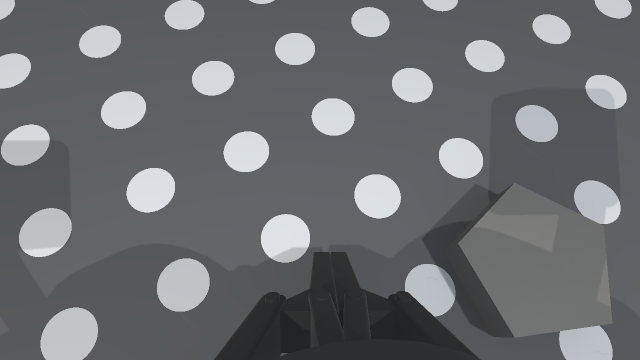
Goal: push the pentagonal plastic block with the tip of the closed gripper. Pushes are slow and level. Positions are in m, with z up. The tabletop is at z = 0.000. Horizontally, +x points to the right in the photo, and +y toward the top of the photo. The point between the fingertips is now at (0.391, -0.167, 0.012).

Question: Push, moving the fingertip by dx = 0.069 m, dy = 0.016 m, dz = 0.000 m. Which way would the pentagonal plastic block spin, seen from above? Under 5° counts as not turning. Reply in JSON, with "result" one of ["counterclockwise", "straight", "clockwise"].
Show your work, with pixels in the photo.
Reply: The push goes from (329, 268) to (486, 232).
In the photo, it goes mostly right.
The center of mass is at (528, 262). Projected to the push's height, it's at (532, 261).
The push's line passes above the center of mass.
Pushing right, above the center of mass, turns it clockwise.
Answer: {"result": "clockwise"}

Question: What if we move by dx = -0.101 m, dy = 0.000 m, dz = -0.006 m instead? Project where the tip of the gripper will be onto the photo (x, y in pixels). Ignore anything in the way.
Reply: (90, 269)

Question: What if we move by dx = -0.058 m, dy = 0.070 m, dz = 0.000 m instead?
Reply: (208, 120)

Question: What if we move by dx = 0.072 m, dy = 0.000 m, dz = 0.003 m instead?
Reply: (503, 267)

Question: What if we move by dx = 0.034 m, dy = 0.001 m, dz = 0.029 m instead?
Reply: (431, 253)
